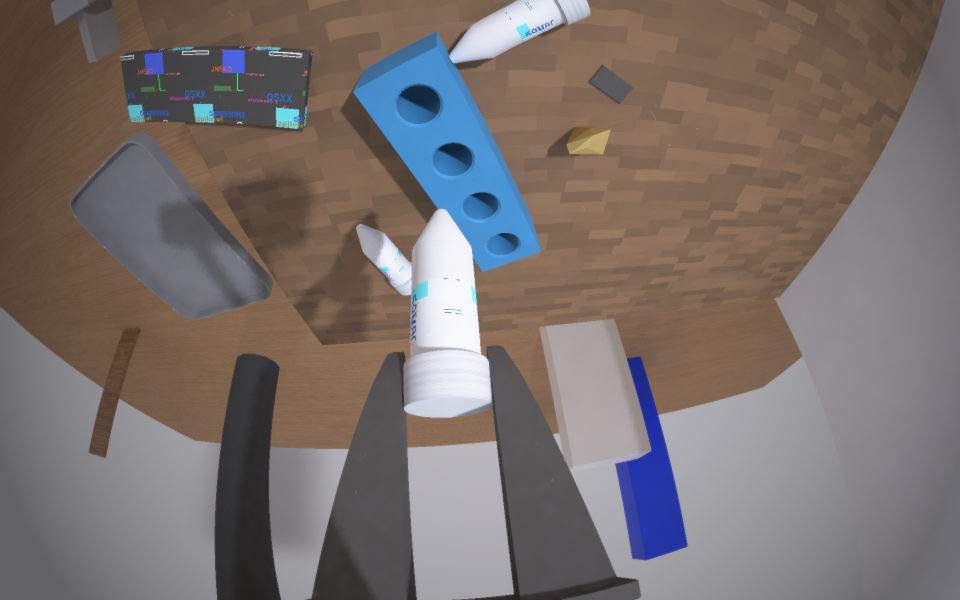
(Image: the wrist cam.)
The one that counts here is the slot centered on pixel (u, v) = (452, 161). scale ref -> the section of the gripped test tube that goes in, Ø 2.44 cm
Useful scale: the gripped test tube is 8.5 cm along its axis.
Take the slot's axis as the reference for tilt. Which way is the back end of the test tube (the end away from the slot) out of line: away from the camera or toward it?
Away from the camera
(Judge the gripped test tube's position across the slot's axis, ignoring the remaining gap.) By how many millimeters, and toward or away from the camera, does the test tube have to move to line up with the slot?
21.0 mm away from the camera.
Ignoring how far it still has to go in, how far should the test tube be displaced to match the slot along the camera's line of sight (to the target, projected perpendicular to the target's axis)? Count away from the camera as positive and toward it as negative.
+21.0 mm
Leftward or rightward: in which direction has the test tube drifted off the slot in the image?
Leftward
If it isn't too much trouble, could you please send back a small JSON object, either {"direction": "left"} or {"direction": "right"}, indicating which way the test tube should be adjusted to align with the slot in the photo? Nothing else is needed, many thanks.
{"direction": "right"}
